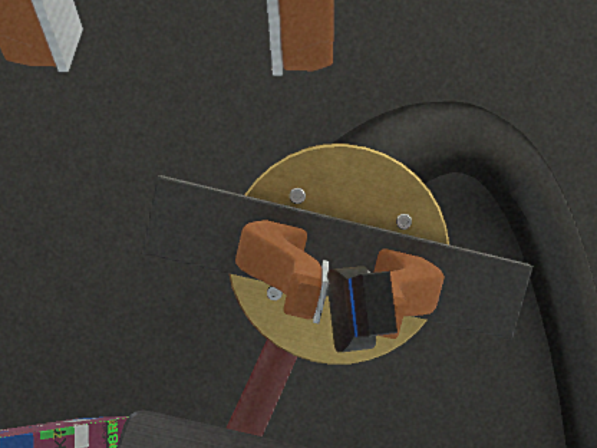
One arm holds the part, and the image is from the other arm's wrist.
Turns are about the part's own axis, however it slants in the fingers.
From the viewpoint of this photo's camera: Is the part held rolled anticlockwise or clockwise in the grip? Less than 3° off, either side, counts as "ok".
anticlockwise

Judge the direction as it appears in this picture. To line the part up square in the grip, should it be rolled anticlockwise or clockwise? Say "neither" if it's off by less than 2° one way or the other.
clockwise

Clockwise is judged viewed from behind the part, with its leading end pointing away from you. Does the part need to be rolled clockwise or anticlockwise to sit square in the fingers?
anticlockwise

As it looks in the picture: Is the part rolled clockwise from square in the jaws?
no
